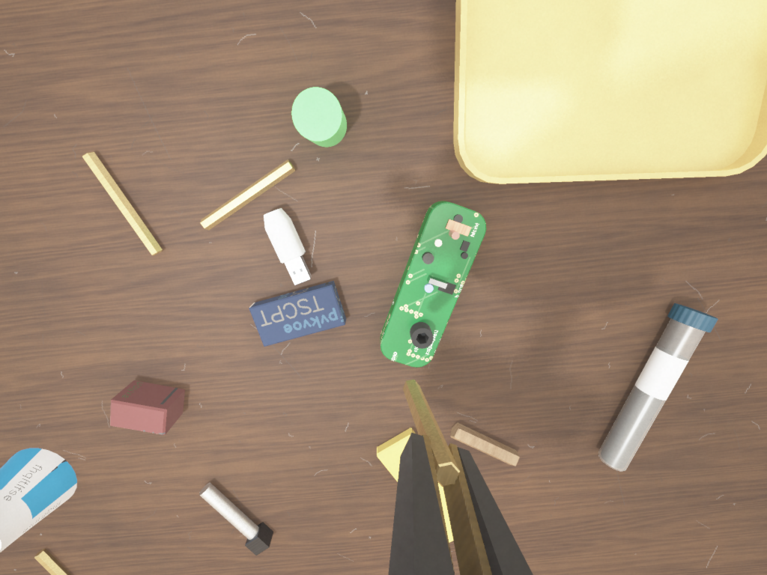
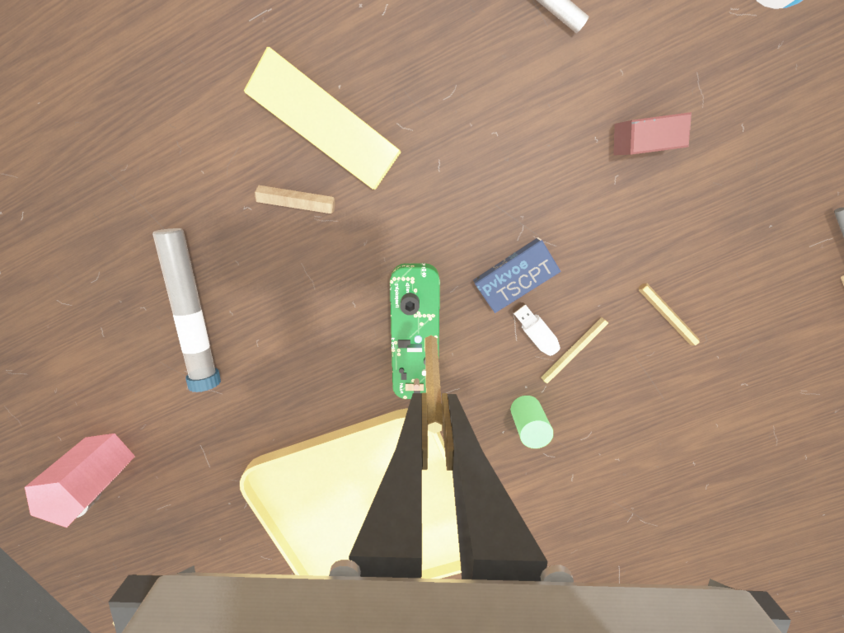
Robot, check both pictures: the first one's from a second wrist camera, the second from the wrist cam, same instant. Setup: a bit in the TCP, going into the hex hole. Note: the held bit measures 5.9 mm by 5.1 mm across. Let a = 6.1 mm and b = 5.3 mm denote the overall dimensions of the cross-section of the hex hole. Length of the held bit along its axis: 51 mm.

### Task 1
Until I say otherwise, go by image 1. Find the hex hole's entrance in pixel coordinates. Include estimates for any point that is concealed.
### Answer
[422, 338]

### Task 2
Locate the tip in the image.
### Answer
[410, 386]

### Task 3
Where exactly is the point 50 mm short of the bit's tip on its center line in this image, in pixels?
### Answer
[445, 472]

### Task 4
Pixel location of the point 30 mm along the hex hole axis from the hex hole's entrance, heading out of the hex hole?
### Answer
[431, 369]

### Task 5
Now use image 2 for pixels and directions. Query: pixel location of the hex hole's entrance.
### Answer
[409, 306]

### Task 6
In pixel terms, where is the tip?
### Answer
[430, 340]

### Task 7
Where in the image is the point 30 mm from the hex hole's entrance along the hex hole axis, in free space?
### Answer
[408, 327]

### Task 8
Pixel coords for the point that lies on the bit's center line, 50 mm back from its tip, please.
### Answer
[434, 425]

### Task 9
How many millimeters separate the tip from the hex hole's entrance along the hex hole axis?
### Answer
47.3 mm

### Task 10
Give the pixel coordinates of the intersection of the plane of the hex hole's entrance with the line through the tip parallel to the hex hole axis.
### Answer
[428, 305]

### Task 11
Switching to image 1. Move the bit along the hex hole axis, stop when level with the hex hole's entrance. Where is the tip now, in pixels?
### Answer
[401, 333]

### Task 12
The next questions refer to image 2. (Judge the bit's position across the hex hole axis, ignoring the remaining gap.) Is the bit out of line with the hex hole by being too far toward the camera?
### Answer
Yes

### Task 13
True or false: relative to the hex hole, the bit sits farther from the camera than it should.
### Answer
False

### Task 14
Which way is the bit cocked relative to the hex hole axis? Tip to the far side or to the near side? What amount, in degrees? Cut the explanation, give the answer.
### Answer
near side, 10 deg

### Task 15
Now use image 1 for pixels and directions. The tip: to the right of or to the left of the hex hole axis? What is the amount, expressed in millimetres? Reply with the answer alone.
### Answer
left, 9.0 mm
